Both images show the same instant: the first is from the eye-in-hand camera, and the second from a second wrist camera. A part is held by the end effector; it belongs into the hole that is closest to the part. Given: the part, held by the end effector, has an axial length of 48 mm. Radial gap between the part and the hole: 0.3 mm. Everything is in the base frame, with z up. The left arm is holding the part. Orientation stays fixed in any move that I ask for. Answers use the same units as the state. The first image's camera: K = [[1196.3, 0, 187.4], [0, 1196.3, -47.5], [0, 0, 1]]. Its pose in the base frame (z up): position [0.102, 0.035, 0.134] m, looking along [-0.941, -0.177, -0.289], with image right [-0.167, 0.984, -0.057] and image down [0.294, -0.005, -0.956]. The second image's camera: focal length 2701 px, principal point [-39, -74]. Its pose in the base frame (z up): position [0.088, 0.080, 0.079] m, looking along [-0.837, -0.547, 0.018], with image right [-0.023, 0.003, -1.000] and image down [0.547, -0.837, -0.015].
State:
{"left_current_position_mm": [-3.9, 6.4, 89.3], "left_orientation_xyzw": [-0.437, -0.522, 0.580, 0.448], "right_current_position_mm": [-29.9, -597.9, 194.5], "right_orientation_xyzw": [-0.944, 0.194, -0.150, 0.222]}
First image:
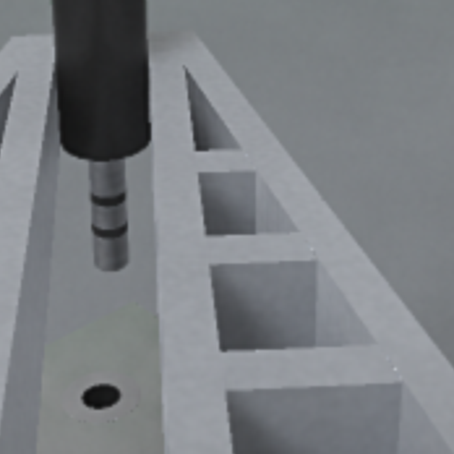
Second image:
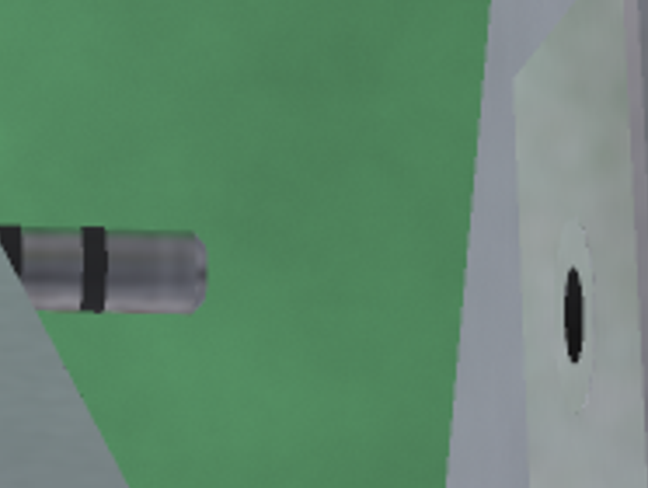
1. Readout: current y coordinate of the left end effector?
6.4 mm

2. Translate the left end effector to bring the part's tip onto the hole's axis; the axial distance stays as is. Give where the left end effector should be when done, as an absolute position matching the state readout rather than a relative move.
[-4.5, 3.9, 89.3]
